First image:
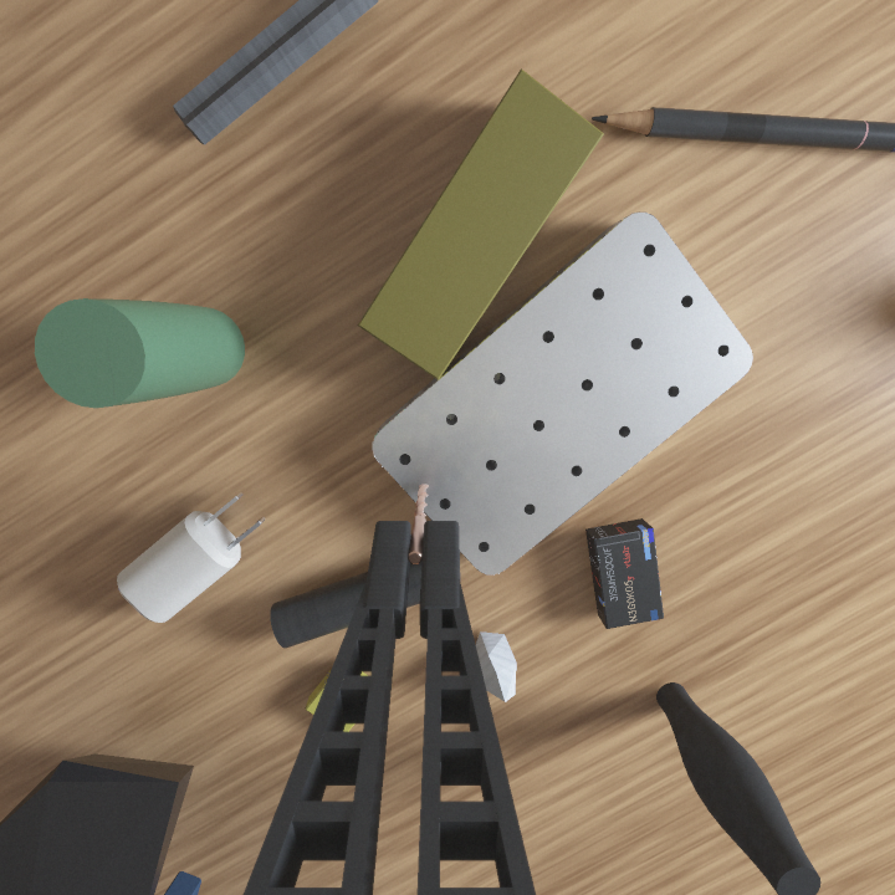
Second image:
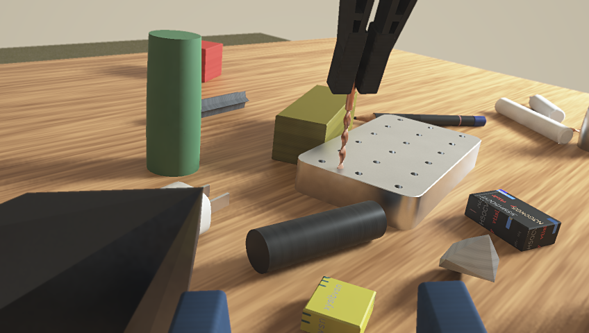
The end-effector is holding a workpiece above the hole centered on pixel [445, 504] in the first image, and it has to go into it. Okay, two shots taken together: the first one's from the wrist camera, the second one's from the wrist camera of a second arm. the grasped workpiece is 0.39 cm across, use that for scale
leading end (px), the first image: (423, 486)
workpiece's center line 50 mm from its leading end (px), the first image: (416, 542)
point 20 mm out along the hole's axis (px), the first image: (446, 521)
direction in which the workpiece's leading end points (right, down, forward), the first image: [0.00, -0.26, 0.97]
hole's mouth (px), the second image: (358, 173)
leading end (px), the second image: (340, 168)
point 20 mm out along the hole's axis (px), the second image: (364, 137)
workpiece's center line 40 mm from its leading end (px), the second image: (350, 97)
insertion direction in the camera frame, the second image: [-0.10, 0.92, 0.38]
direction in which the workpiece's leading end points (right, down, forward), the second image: [-0.09, 0.89, 0.45]
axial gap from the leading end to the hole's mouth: 0.0002 m
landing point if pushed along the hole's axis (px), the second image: (340, 168)
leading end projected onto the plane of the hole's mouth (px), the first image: (423, 486)
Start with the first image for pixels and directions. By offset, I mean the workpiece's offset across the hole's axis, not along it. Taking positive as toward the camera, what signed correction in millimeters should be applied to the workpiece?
-7.2 mm
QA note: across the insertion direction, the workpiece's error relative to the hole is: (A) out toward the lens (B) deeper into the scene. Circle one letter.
A
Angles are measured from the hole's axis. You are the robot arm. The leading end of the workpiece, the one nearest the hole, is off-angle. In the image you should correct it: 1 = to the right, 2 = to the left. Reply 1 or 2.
2
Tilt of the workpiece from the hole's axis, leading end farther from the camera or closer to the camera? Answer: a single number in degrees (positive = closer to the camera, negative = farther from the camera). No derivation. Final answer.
+4
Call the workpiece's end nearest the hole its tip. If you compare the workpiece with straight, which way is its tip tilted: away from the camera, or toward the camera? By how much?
Toward the camera, 4 degrees
